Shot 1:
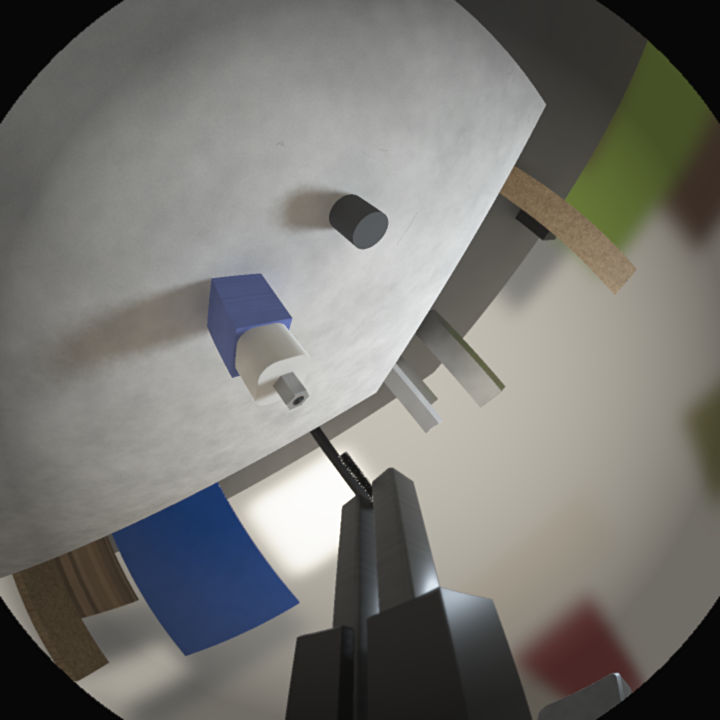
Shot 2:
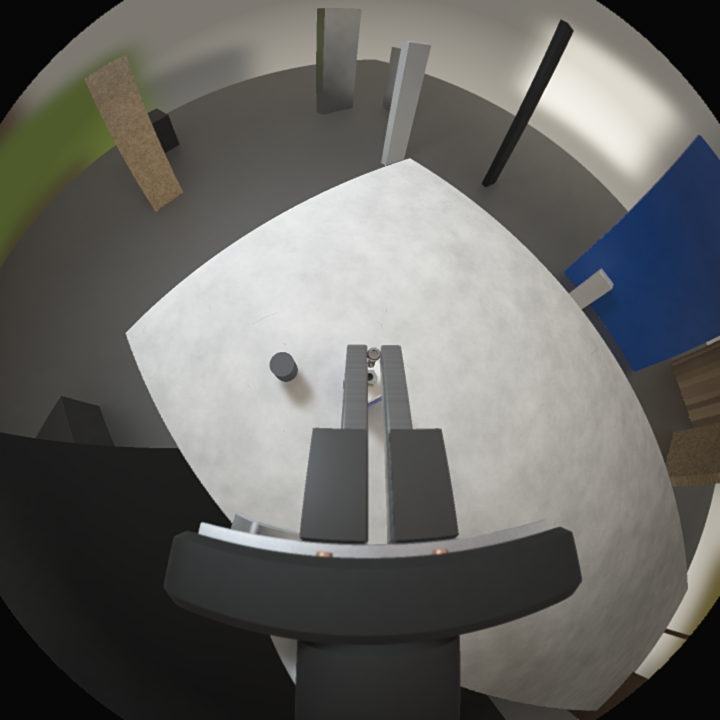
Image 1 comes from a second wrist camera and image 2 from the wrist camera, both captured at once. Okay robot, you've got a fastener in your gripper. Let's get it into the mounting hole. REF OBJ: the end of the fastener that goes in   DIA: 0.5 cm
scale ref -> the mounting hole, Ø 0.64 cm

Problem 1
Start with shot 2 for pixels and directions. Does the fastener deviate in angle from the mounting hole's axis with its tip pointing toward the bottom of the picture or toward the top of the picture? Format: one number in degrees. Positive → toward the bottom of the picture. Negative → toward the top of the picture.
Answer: 0.2
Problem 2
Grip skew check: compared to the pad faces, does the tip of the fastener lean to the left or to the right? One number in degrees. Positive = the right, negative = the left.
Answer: -1.8
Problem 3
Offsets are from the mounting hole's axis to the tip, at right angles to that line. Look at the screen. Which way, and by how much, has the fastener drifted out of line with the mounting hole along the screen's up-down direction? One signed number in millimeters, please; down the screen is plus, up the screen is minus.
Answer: -2.2 mm
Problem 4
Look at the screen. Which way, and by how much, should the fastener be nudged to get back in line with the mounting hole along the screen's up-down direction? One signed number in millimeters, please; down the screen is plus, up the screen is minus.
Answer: +2.2 mm
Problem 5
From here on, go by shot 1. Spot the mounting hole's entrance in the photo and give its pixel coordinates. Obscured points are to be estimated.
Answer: (298, 400)
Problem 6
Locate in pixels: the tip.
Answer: (342, 454)
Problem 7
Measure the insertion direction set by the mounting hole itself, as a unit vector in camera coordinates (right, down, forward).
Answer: [-0.63, -0.67, 0.39]
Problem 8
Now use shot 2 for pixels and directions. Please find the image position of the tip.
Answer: (370, 364)
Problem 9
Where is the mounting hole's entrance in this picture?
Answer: (369, 376)
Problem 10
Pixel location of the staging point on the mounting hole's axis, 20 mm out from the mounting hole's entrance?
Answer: (370, 371)
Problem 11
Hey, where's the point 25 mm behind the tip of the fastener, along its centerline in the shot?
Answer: (373, 354)
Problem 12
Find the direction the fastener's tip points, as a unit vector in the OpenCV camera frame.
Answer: [-0.03, 0.25, 0.97]
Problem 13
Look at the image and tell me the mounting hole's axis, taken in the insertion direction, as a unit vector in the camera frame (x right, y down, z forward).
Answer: [0.00, 0.25, 0.97]
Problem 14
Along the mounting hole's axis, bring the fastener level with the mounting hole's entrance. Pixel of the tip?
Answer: (369, 374)
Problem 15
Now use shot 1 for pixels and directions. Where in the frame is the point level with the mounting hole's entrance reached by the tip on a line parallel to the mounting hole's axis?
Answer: (301, 400)
